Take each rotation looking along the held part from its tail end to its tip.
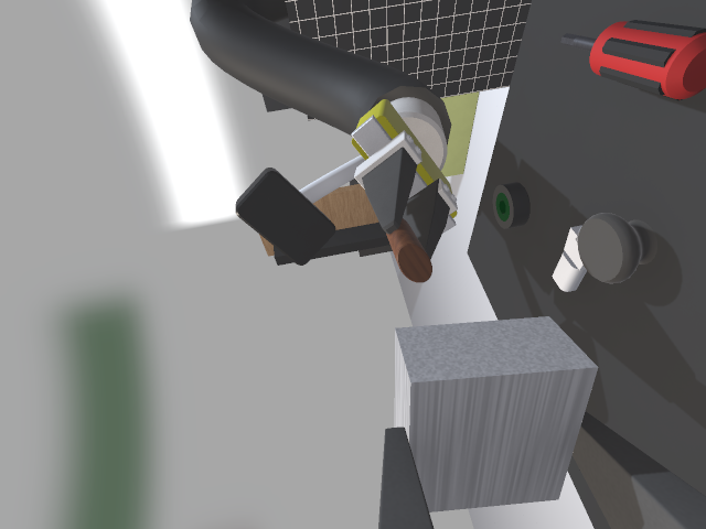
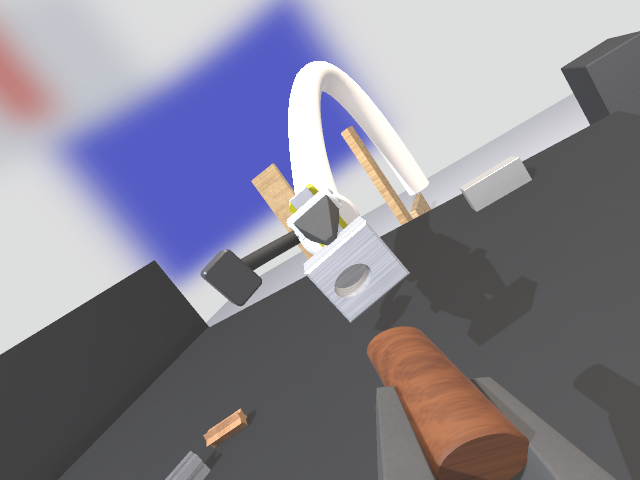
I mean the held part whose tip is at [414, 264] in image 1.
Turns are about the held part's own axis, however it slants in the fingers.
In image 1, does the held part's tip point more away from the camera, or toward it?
Toward
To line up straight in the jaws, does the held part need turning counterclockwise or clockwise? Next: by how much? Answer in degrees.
6 degrees clockwise
